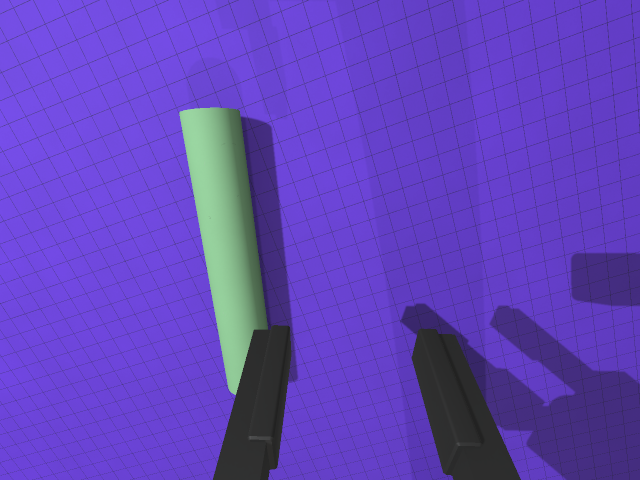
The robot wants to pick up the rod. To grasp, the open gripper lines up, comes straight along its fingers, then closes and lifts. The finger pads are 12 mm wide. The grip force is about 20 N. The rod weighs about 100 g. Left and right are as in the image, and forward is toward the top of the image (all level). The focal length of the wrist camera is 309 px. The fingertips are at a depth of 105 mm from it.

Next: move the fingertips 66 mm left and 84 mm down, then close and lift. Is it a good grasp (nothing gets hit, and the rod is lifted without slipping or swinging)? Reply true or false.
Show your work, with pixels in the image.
Open fingertips: (197, 258) and (266, 259)
Their height above the table: 9 mm
Way in: clear.
The fingers overlap it by 23 mm from their tips.
Width at the pads: 30 mm
Once gripped, the pads press on it head-on.
Weight: about 100 g
Center of mass: (233, 261)
The pads can hold that.
Answer: true
